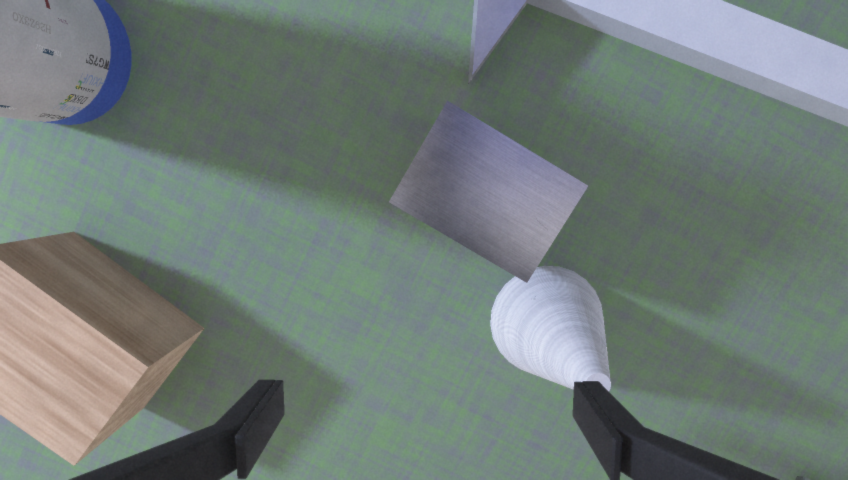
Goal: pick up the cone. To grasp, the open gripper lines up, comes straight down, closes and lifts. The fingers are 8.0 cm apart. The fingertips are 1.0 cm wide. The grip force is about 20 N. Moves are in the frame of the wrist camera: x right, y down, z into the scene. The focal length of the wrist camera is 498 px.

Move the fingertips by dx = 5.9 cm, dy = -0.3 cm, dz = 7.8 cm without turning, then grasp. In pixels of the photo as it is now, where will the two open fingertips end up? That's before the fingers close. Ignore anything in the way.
(469, 334) and (654, 335)

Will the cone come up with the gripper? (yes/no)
yes
